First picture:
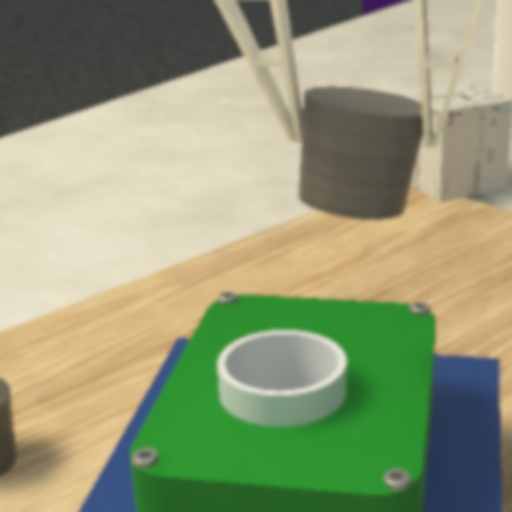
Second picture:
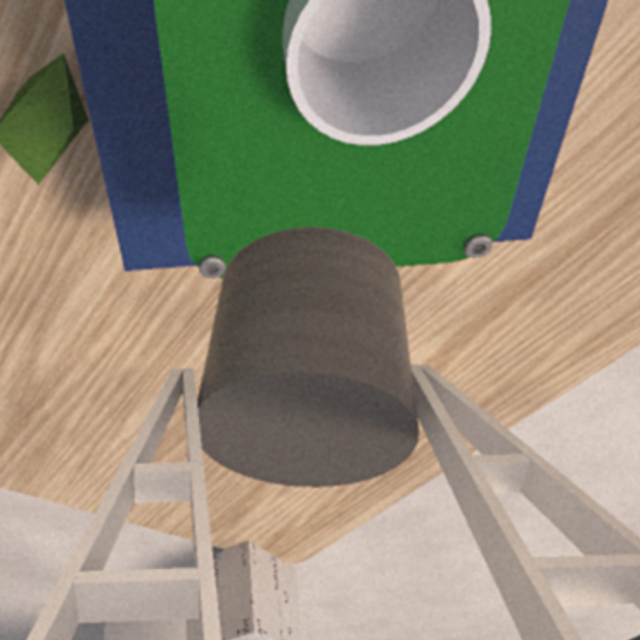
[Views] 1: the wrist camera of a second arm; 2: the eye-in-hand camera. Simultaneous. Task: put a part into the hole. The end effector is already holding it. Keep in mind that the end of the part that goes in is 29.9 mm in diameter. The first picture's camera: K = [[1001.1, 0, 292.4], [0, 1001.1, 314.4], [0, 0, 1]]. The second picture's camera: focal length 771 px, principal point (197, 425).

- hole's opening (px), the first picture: (281, 360)
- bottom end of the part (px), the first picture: (351, 202)
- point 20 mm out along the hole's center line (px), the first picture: (279, 294)
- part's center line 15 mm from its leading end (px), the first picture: (359, 146)
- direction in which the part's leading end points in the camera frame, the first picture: [-0.12, 0.91, 0.40]
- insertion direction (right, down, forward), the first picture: [0.02, 0.89, 0.46]
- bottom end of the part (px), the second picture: (309, 292)
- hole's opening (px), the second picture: (386, 56)
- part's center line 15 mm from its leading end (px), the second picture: (306, 368)
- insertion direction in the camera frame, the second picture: [-0.01, -0.80, 0.60]
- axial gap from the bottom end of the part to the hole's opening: 40 mm
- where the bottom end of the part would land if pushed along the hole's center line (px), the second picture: (288, 144)
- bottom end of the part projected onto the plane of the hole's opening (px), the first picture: (350, 337)

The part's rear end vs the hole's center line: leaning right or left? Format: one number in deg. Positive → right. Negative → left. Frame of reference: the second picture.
-8.5

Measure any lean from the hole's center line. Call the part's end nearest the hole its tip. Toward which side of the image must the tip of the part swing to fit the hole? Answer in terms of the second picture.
Left

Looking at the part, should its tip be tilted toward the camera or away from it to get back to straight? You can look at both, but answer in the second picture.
away

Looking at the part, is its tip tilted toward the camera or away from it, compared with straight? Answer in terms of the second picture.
toward

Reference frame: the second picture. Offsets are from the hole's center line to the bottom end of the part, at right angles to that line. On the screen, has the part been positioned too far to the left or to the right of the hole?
It has been positioned too far to the left.

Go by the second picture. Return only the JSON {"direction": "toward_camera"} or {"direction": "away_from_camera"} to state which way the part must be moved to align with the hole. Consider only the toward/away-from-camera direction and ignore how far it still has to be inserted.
{"direction": "toward_camera"}

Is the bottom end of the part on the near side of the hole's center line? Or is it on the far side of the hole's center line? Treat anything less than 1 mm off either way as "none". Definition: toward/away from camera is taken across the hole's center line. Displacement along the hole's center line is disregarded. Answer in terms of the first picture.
far side

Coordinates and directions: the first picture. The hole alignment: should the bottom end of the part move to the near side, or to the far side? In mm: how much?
13 mm to the near side
